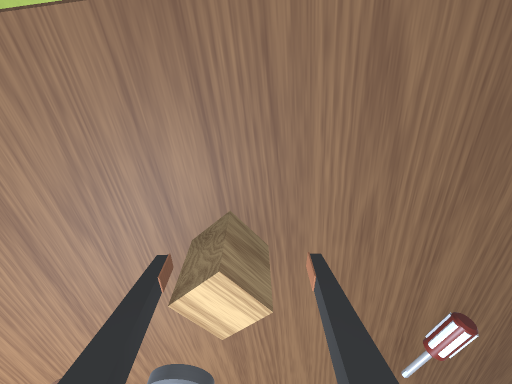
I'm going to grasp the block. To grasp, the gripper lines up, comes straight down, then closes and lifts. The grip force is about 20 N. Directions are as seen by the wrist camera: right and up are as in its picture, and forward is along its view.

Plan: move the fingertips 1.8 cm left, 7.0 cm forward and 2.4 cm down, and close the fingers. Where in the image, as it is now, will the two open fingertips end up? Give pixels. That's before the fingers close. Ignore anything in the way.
(180, 264) and (267, 263)

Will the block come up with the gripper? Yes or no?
No

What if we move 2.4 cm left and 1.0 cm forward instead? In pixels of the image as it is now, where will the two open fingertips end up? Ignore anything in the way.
(138, 255) and (263, 254)

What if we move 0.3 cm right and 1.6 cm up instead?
(178, 231) and (312, 230)

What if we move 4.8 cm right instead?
(257, 260) and (392, 259)

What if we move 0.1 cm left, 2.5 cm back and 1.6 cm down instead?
(151, 311) and (317, 309)

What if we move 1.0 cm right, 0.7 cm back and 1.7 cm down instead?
(186, 295) and (328, 294)

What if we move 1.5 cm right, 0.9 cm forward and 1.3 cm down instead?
(202, 277) and (328, 276)

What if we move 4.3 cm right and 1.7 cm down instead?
(248, 290) and (382, 289)

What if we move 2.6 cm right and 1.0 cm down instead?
(218, 277) and (353, 276)
